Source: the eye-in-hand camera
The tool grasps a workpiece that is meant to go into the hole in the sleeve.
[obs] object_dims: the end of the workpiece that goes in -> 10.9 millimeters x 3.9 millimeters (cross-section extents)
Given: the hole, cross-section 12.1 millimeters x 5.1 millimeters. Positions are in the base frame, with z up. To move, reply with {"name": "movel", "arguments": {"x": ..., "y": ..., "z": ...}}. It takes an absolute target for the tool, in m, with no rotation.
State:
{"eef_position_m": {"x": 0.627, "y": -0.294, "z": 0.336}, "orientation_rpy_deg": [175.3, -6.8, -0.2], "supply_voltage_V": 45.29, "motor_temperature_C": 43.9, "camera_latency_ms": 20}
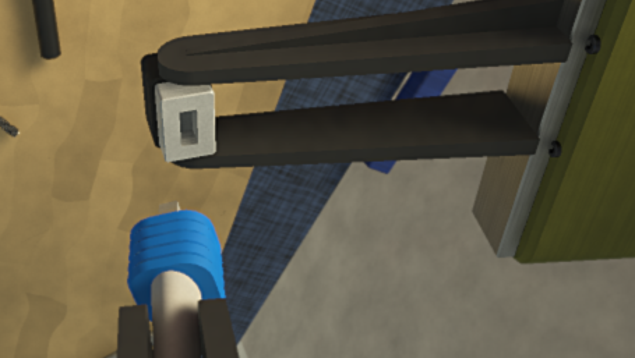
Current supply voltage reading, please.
45.29 V
